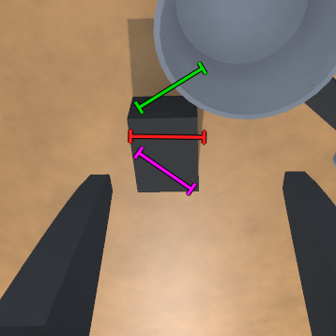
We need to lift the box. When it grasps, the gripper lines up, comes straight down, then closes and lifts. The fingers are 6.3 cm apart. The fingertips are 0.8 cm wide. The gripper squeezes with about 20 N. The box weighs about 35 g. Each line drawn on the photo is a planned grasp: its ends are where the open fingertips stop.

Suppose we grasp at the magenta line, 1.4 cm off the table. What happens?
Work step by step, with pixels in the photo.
Open fingertips: [138, 152] and [191, 189]
Way in: a finger hits the box at [134, 168].
Answer: A finger hits the box on the way in.
